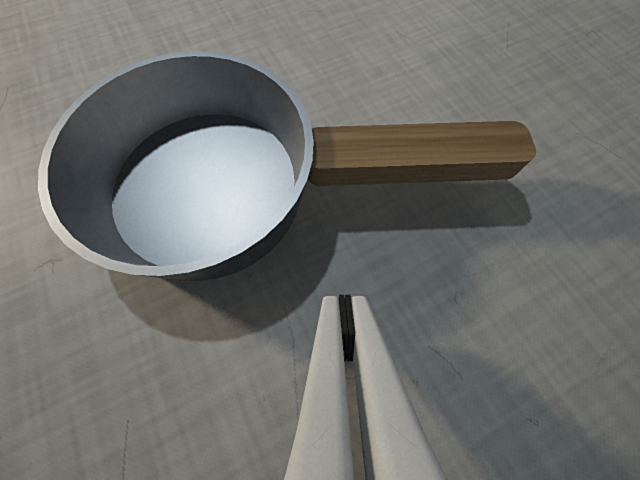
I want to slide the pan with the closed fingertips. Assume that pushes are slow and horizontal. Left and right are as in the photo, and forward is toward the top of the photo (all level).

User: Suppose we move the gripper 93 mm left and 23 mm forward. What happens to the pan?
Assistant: It slides, and turns clockwise by about 25° (seen from above).
